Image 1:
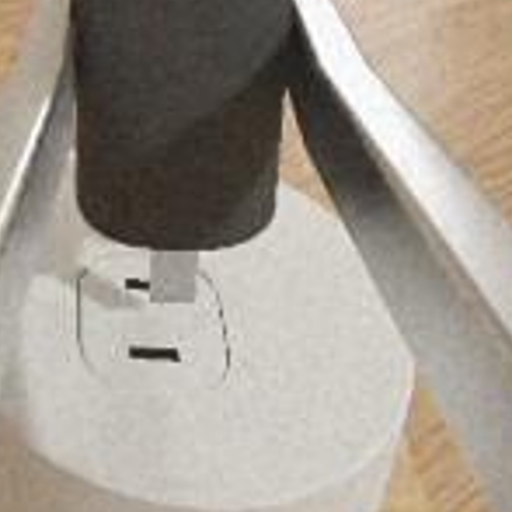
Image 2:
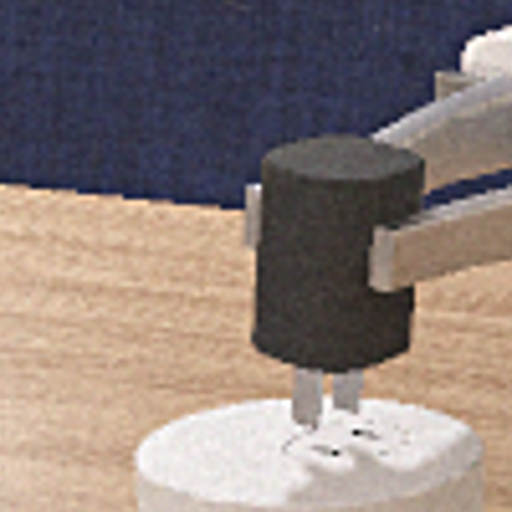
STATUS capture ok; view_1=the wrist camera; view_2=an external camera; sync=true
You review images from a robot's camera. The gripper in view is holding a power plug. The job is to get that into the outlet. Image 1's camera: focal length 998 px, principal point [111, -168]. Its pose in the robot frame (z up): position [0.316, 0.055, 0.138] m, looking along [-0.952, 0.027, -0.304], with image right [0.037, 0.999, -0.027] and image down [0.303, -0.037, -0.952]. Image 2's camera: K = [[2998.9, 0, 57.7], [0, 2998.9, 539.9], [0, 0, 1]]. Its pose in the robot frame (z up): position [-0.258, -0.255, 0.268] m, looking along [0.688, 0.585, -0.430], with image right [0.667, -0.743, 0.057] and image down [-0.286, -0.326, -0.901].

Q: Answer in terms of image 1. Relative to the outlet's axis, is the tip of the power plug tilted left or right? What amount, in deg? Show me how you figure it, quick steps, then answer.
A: Tip at [169, 268]
30 mm back along its center line: [176, 86]
If it were straight, that would be at [200, 86]
The difference has a component of 23.3 px left
At about 7.45 px/mm, that's 23.3 / 7.45 = 3.1 mm
Its back end leans asin(3.1 / 30) = 6° that way, so its tip points right
Final answer: Right, 6°
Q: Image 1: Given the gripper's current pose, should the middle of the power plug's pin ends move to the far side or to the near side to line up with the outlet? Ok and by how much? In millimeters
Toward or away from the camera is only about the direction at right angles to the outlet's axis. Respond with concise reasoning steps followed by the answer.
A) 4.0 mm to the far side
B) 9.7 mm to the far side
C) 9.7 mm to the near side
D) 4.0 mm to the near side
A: Image 1: tip at [169, 268], outlet at [151, 318]
Image 2: tip at [325, 418], outlet at [346, 442]
Let g be the gap along the axis, d the offset away from image 1's camera, and s the offset to the right in image 1
s ≈ 1.4 mm
In image 1 it looks 6.9 mm out along the axis: 0.74 g + 0.68 d = 6.9
In image 2 it looks 4.9 mm out along the axis: 0.95 g - 0.2 d + 0.23 s = 4.9
Solving: g = 5.7 mm, d = 4.0 mm
Final answer: D
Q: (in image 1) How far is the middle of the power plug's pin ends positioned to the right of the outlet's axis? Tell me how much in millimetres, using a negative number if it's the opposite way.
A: 1.4
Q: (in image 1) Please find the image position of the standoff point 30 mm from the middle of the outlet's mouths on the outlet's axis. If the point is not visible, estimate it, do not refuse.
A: [181, 137]
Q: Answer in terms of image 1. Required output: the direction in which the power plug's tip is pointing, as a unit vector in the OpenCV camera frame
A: [-0.01, 0.95, 0.31]
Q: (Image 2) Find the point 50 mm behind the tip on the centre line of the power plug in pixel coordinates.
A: [342, 178]
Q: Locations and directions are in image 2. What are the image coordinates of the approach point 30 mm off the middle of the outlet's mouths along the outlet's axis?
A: [343, 298]
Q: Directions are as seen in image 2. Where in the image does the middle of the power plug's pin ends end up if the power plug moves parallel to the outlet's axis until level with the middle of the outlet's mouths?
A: [326, 445]
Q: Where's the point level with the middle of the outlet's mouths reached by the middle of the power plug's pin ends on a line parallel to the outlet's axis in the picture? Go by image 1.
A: [164, 300]
